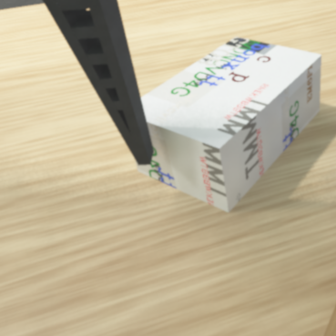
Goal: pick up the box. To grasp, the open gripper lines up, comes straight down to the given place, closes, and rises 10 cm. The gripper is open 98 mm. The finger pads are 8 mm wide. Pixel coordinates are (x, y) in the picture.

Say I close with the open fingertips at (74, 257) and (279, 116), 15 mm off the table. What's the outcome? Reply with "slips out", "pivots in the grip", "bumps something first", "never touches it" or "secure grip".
bumps something first
